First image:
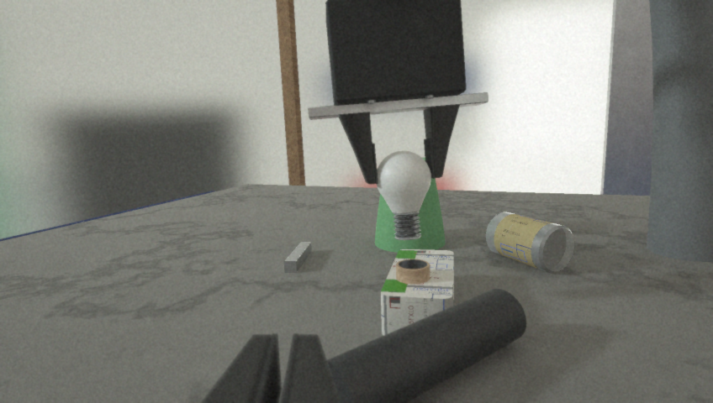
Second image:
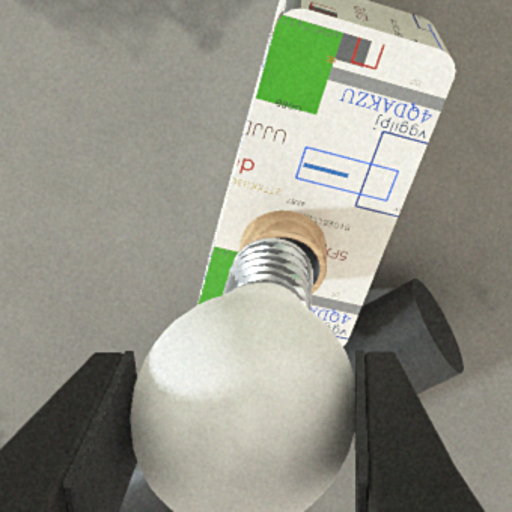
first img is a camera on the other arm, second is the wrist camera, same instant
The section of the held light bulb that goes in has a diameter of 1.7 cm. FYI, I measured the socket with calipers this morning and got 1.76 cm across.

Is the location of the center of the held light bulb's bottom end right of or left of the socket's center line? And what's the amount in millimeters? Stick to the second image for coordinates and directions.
1.9 mm left
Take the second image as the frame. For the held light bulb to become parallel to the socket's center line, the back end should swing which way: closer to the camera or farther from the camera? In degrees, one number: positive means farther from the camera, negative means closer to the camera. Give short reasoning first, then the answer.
If it were straight, the held light bulb would be seen about 37° from end-on
It's seen about 33° from end-on
Its back end leans 37 - 33 = 4° closer to the camera, so its leading end points farther from the camera
So: +4
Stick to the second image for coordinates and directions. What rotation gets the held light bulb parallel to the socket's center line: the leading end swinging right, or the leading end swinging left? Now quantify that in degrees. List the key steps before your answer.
Leading end at (272, 271)
50 mm back along its center line: (234, 473)
If it were straight, that would be at (252, 493)
The difference has a component of 19.5 px left
At about 7.38 px/mm, that's 19.5 / 7.38 = 2.6 mm
Its back end leans asin(2.6 / 50) = 3° that way, so its leading end points right
So: 3° left
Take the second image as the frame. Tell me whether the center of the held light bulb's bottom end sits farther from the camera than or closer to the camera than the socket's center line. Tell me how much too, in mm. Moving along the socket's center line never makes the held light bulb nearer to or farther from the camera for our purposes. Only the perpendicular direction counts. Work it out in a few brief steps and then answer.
The second image: leading end at (272, 271), socket at (281, 268)
The first image: leading end at (407, 237), socket at (412, 264)
Let g be the gap along the axis, d the offset away from the second image's camera, and s the offset to the right in the second image
s ≈ -1.9 mm
In the second image it looks 0.7 mm out along the axis: 0.6 g + 0.8 d + 0.01 s = 0.7
In the first image it looks 16.5 mm out along the axis: 0.94 g - 0.33 d + 0.03 s = 16.5
Solving: g = 14.2 mm, d = -9.7 mm
So: 9.7 mm closer
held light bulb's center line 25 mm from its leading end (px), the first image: (404, 198)
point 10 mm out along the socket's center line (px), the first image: (412, 248)
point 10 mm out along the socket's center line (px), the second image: (279, 296)
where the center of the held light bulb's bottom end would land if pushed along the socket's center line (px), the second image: (276, 233)
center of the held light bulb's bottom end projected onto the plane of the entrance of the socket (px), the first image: (408, 259)
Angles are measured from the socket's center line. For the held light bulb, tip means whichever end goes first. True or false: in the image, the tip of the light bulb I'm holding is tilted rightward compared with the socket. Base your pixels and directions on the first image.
True
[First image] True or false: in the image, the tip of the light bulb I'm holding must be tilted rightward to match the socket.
False
